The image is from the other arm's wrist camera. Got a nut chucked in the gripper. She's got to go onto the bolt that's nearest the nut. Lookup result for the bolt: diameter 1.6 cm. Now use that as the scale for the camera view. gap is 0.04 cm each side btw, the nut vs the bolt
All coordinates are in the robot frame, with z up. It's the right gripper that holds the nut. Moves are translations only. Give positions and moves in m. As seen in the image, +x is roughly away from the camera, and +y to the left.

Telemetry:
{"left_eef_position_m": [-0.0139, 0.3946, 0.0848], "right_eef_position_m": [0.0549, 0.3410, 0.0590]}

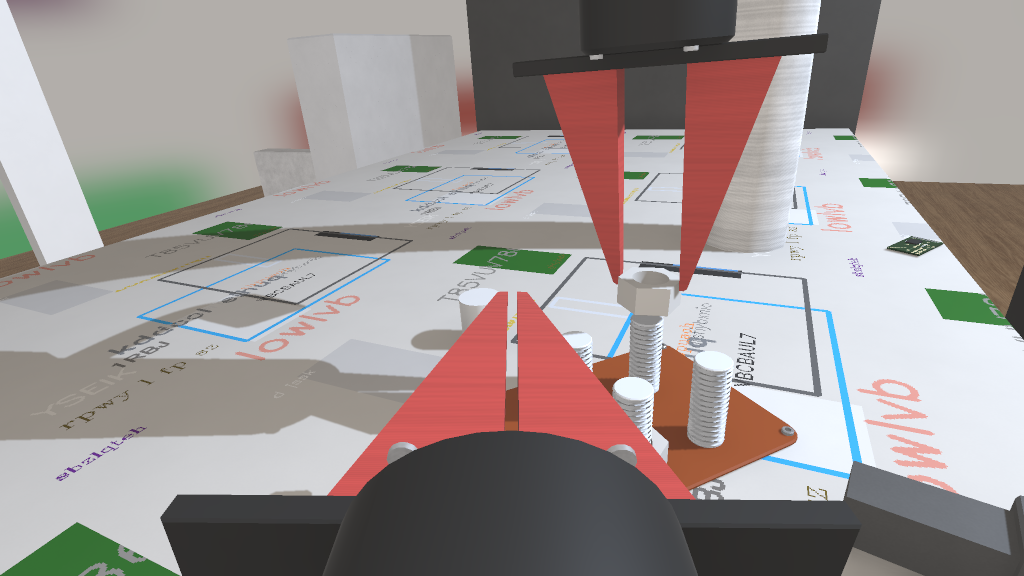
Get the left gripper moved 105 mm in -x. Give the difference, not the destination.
[-0.1050, 0.0000, 0.0000]
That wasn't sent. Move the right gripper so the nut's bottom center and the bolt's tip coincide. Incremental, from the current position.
[-0.0001, 0.0002, -0.0076]
